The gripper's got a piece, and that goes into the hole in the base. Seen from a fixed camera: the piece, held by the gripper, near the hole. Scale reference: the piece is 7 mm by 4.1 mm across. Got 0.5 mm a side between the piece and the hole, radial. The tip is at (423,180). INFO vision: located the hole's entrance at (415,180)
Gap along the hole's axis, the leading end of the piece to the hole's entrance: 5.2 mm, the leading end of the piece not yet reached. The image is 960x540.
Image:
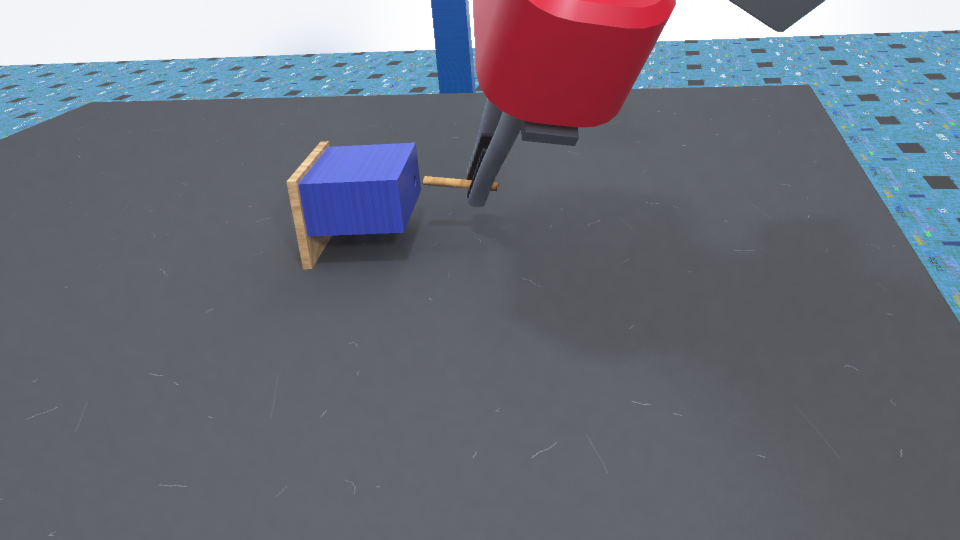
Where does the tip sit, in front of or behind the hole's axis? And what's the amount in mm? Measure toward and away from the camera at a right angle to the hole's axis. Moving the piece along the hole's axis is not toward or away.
Can't tell exactly from this view: somewhere between 4.0 mm in front and 10.0 mm behind. A closer look or another angle would help.
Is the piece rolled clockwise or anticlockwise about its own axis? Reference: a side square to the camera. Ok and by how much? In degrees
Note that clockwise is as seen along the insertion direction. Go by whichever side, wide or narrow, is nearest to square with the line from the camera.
Can't tell exactly from this view: probably between 2° clockwise and 35° anticlockwise. A closer look or another angle would help.
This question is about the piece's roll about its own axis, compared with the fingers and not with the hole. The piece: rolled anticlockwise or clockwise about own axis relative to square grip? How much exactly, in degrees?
Can't tell exactly from this view: somewhere between 43° clockwise and 7° clockwise. I'd look again from closer, or from another side.
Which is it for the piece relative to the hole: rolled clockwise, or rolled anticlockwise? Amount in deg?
Unclear from this view: somewhere between 14° clockwise and 23° anticlockwise. I'd look again from closer, or from another side.
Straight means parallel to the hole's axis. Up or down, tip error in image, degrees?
Up 7°
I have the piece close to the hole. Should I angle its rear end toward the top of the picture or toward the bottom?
Top
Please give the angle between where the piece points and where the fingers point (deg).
74°
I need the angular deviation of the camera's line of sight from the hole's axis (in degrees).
80°
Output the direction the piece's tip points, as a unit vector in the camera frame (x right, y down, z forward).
[-0.98, -0.10, 0.15]
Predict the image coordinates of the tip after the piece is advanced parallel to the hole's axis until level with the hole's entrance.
(414,180)
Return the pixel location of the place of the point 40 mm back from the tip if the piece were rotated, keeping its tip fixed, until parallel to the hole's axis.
(496,177)
